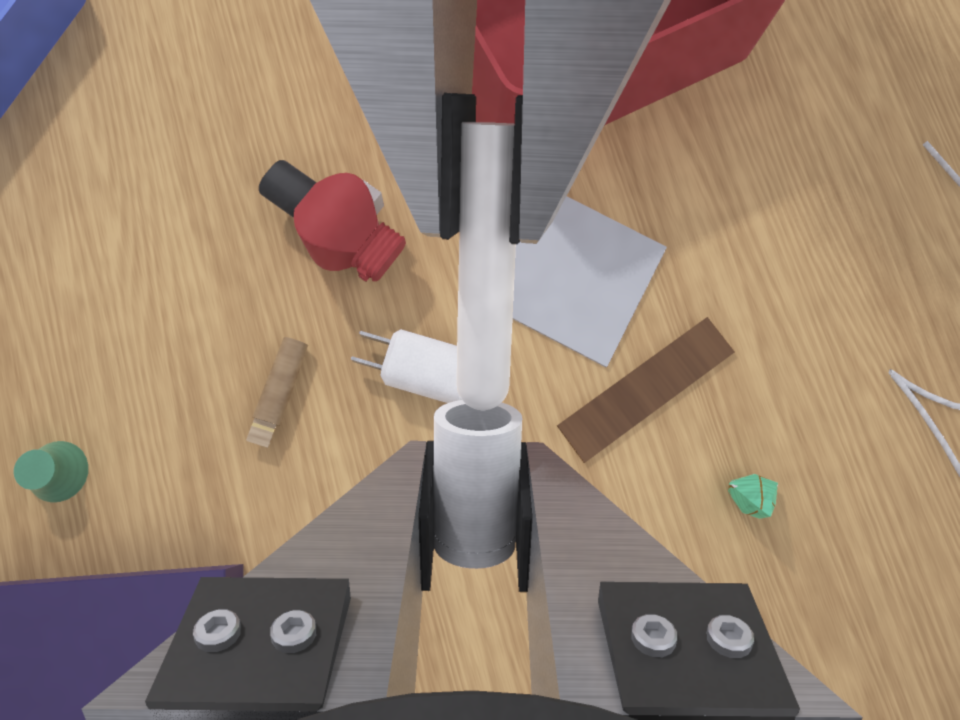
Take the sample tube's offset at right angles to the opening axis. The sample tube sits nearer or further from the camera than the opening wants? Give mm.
Further, 2.4 mm.

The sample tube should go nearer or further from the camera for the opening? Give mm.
Nearer, 2.4 mm.
